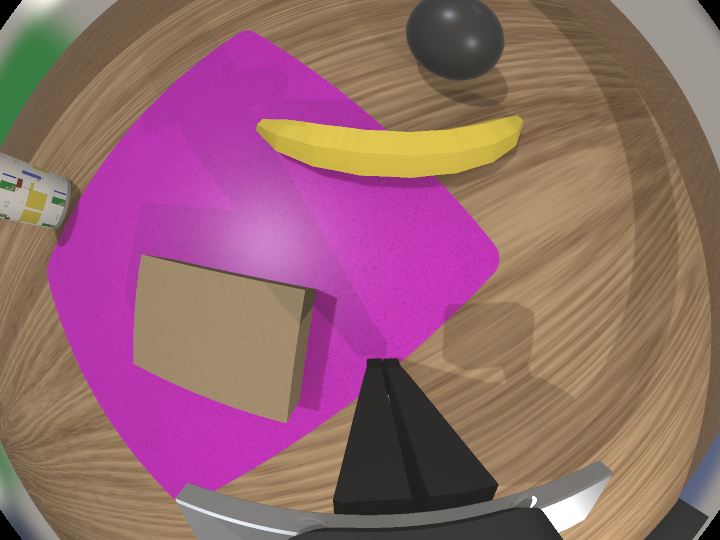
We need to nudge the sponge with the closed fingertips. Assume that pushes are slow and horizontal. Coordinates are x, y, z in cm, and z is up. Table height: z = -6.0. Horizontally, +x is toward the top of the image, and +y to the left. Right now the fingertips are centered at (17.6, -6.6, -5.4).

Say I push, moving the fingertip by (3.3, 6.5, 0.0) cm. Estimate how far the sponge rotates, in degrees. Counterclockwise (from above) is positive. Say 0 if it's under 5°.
19

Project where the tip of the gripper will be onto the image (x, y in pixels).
(253, 297)
